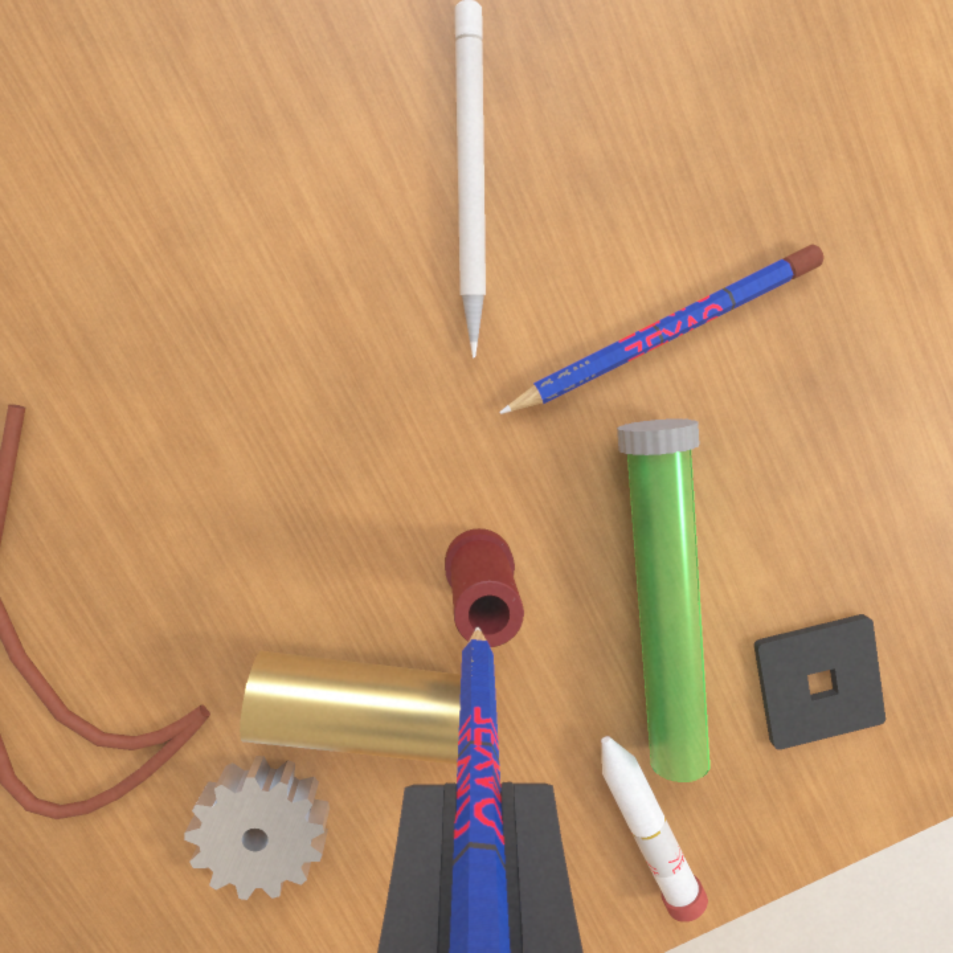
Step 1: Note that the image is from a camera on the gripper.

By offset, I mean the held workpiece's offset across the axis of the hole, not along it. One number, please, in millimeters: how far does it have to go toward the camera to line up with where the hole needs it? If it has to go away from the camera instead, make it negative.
-0.6 mm
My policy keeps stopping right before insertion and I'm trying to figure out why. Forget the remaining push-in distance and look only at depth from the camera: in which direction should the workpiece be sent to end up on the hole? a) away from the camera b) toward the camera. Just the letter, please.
a
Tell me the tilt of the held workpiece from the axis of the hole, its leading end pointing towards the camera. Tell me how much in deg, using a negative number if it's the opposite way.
1
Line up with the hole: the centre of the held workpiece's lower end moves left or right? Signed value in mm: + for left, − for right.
-3.7
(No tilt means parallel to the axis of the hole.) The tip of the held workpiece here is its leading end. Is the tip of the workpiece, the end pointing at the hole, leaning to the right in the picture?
Yes
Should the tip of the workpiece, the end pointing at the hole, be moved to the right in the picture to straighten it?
No
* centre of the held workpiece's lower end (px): [477, 628]
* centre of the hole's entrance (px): [489, 615]
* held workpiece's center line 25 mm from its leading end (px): [477, 673]
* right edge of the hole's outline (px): [509, 611]
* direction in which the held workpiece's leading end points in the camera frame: [-0.01, -0.20, 0.98]
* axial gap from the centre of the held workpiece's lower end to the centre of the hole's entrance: 9.6 mm
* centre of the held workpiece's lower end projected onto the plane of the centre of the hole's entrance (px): [475, 615]
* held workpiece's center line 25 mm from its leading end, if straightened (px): [483, 670]
